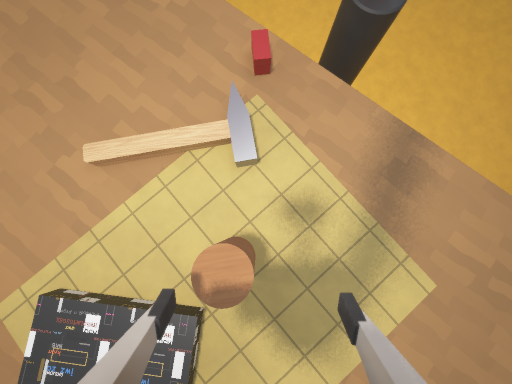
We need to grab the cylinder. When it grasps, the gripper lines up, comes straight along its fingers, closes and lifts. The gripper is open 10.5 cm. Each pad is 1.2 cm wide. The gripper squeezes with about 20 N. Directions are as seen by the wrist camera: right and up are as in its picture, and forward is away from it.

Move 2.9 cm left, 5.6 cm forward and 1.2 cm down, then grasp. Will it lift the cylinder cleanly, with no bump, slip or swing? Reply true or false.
true

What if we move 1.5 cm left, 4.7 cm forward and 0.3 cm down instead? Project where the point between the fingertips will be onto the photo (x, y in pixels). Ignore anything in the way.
(239, 276)

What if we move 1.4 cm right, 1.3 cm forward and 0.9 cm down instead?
(276, 303)
